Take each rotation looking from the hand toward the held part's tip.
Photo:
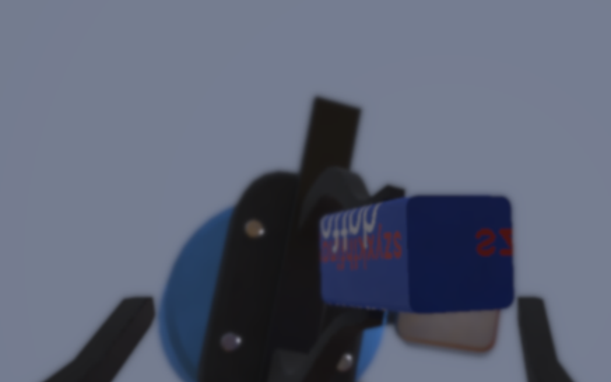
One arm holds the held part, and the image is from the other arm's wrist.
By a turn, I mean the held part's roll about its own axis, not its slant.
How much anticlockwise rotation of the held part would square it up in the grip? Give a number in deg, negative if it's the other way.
14
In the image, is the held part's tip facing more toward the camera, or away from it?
toward
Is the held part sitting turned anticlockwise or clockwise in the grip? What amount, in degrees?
clockwise, 14°
